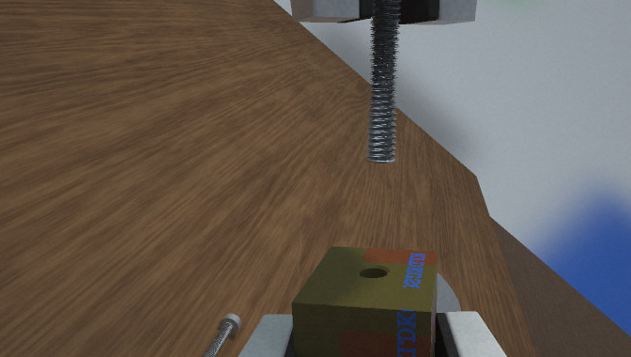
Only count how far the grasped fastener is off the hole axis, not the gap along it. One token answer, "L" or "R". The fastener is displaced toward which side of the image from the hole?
R
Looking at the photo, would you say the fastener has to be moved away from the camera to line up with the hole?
Yes
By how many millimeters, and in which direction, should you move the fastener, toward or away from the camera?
12.2 mm away from the camera
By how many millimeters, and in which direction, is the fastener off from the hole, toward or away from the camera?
12.2 mm toward the camera
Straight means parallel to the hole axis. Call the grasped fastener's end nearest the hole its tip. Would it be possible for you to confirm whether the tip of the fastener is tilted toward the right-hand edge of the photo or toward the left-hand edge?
It is tilted toward the left-hand edge.
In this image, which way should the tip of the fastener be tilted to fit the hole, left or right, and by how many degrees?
Right, 3 degrees
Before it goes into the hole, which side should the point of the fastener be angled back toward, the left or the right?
It should be angled back toward the right.
